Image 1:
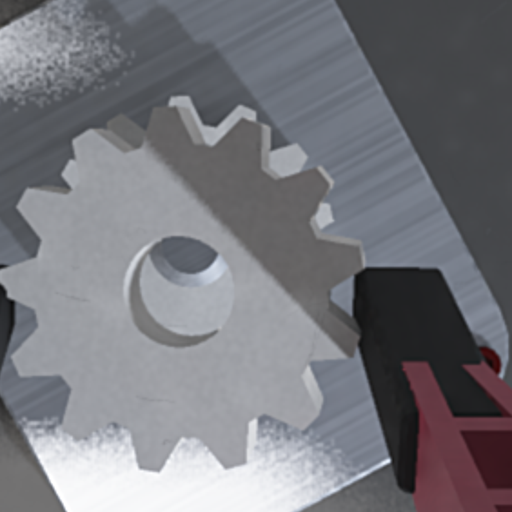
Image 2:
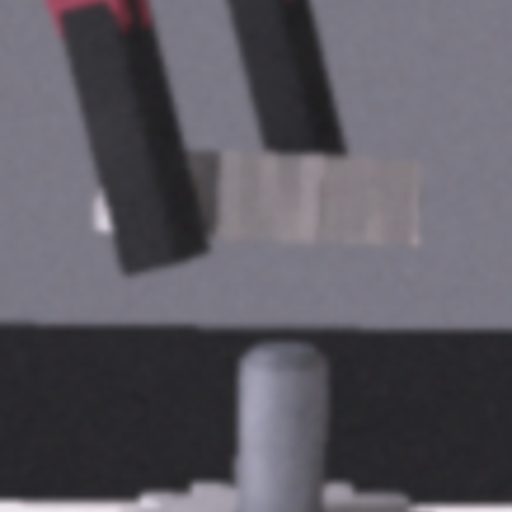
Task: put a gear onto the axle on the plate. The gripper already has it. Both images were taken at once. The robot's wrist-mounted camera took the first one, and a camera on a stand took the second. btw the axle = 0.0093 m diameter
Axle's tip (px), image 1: (190, 245)
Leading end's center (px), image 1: (191, 283)
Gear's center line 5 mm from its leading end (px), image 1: (184, 287)
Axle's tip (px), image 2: (284, 348)
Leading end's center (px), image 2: (258, 237)
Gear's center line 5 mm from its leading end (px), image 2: (260, 190)
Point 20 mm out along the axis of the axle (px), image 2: (290, 163)
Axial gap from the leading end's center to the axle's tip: 12 mm
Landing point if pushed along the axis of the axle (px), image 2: (255, 345)
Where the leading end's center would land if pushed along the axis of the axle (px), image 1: (191, 277)
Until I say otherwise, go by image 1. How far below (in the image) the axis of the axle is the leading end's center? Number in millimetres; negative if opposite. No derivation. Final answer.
+3
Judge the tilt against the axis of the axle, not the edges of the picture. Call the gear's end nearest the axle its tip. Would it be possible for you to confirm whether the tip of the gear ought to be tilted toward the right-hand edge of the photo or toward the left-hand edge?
It ought to be tilted toward the left-hand edge.
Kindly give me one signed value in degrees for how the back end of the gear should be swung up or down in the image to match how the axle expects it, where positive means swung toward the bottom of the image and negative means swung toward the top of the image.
-2°
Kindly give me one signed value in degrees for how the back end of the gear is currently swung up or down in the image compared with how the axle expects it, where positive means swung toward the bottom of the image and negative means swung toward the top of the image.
+2°
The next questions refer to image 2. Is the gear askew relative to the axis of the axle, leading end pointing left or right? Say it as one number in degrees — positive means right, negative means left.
-1
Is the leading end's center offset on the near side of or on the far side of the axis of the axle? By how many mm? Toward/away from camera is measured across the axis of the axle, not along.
1 mm to the far side
